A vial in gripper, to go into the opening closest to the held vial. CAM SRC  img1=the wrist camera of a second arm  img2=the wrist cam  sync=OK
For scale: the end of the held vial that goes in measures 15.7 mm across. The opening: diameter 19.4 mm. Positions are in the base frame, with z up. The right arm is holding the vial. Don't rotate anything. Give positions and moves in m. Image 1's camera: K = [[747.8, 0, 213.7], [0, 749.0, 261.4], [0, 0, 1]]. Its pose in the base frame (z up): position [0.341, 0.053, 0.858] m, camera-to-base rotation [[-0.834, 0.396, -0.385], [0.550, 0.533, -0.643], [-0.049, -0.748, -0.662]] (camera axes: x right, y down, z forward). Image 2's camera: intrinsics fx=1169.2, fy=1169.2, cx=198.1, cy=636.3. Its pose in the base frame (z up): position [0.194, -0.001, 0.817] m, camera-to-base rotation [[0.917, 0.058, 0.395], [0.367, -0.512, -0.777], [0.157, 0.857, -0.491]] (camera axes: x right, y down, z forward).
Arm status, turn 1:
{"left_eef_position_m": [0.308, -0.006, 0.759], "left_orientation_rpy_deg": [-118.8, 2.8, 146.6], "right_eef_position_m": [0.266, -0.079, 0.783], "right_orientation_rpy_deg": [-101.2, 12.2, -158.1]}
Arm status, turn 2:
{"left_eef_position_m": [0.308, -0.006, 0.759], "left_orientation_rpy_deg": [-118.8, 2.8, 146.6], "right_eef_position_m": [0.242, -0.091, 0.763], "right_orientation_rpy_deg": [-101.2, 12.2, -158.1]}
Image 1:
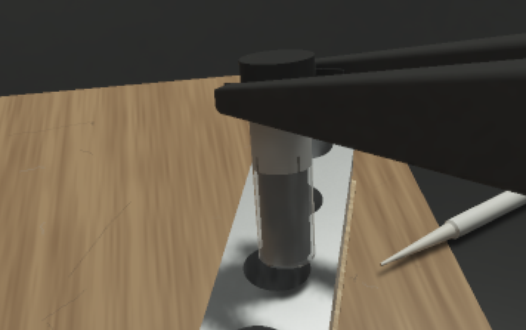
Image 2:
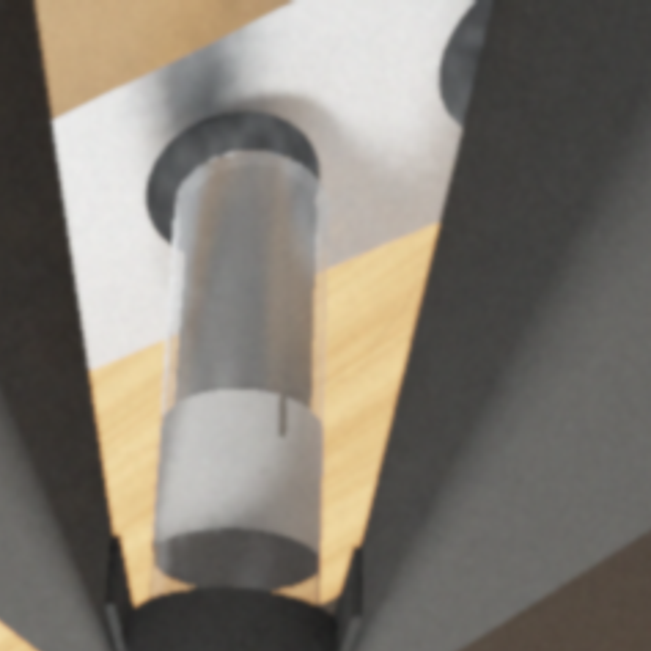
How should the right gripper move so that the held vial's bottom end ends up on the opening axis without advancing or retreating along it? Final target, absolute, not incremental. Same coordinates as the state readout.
[0.243, -0.095, 0.763]
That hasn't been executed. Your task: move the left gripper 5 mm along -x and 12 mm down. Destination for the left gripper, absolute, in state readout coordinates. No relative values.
[0.303, -0.006, 0.747]
